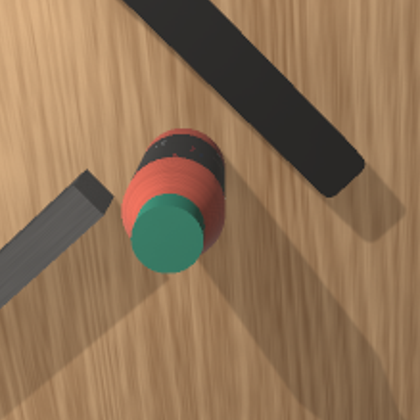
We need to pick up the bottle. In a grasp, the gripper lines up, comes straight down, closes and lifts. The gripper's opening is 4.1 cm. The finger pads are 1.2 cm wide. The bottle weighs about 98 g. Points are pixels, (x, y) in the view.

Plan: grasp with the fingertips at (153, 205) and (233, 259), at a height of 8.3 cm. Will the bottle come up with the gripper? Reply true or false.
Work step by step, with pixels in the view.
Way in: a finger hits the bottle at (138, 217).
Answer: false
